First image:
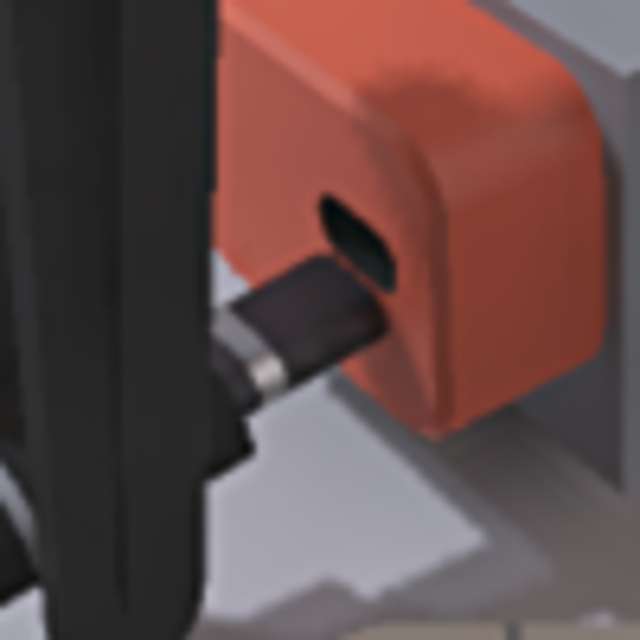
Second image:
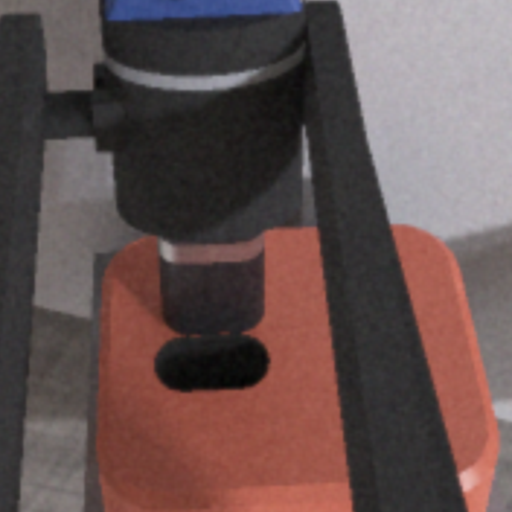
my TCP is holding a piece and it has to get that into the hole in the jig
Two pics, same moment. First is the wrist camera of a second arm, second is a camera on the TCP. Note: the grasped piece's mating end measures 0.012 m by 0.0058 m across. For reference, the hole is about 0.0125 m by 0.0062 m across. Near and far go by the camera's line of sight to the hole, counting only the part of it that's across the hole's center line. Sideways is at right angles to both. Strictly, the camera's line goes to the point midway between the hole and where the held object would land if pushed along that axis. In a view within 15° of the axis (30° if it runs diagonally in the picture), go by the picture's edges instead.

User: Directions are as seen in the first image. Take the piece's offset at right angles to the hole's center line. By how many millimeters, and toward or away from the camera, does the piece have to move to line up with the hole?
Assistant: 4 mm toward the camera.

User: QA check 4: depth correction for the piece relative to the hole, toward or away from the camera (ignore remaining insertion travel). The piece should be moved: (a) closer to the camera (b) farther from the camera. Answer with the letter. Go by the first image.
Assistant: a

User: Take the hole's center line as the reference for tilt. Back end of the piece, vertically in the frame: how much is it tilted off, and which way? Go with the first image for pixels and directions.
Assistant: 4°, down

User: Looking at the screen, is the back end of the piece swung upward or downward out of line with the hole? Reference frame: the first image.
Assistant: downward

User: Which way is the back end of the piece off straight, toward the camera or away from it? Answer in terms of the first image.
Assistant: Away from the camera, by 3°.

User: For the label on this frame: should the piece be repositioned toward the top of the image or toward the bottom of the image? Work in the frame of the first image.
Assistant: Top

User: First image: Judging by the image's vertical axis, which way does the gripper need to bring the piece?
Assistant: Up
